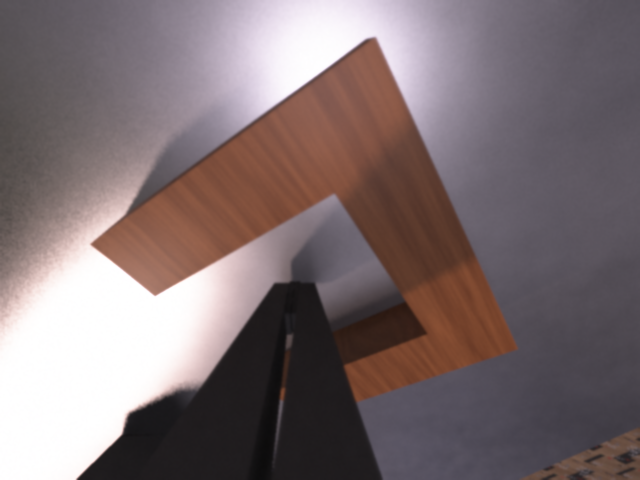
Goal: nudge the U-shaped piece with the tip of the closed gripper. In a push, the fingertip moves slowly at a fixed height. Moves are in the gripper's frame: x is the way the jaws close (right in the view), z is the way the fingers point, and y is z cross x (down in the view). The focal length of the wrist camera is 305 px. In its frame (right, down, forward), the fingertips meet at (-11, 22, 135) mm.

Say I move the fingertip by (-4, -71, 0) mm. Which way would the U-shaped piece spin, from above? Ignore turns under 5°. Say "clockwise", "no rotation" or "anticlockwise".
clockwise
